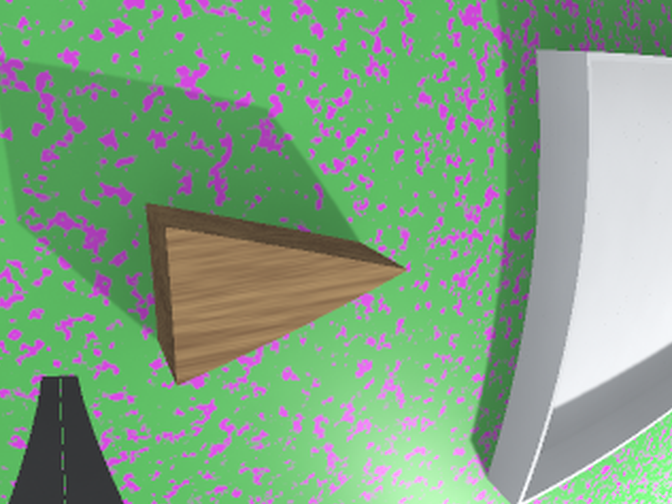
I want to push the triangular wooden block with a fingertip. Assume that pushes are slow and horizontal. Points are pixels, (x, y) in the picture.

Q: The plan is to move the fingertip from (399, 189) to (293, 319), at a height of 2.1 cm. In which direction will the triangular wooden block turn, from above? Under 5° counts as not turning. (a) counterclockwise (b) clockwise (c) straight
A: b

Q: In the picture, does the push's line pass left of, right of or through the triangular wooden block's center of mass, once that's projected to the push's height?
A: Right of it

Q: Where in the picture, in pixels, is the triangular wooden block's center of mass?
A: (242, 278)
